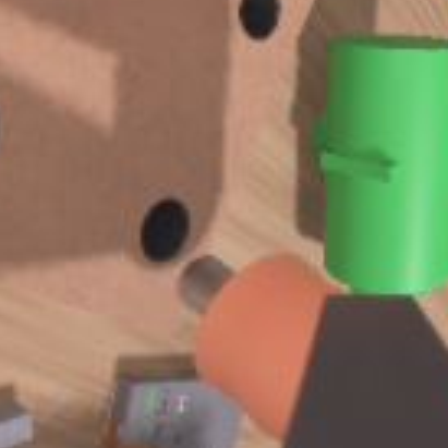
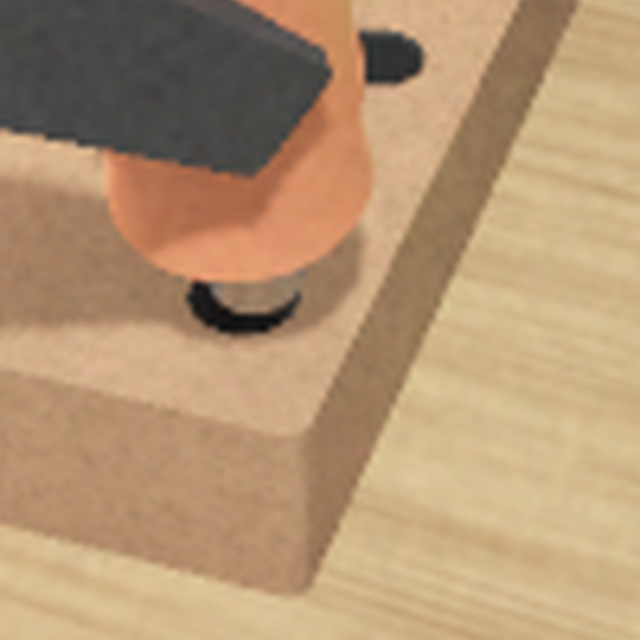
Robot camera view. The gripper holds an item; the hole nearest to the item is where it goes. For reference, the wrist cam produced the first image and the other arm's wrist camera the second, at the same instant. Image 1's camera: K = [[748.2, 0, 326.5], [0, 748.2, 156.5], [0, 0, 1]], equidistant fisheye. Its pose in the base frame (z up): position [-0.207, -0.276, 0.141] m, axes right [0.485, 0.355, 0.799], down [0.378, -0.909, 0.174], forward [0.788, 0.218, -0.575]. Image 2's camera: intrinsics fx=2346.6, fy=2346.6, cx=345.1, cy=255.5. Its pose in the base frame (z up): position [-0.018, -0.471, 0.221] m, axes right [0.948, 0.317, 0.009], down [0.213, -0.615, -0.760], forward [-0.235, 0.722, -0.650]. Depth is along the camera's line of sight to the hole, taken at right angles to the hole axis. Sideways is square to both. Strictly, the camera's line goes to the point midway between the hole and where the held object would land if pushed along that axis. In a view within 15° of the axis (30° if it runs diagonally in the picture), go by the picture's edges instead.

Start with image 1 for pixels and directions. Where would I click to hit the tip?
[198, 278]

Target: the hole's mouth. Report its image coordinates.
[165, 230]

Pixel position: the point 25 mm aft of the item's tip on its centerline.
[279, 340]

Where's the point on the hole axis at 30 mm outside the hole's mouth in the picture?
[273, 269]

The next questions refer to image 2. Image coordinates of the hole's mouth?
[243, 296]

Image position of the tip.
[255, 277]

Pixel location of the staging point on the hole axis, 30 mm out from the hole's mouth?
[238, 101]

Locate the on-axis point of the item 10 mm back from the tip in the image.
[247, 224]

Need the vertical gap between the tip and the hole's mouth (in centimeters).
1.0 cm

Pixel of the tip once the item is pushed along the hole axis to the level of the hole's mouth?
[257, 339]

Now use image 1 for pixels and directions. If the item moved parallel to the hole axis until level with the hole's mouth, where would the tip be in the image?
[166, 265]

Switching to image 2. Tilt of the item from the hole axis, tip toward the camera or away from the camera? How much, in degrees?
Away, 11°

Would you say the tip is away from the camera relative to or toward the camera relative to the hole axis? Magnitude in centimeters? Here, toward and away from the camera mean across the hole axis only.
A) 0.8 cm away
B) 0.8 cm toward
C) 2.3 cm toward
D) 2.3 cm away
B

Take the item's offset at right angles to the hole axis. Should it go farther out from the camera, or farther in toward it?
Farther out from the camera, 8 mm.

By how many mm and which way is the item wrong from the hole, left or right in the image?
2 mm right

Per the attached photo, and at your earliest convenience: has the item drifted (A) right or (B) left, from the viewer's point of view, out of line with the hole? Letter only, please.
A

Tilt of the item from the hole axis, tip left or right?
Right

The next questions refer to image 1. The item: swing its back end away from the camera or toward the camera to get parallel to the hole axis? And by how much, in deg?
Away, 1°

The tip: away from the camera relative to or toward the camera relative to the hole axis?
Away
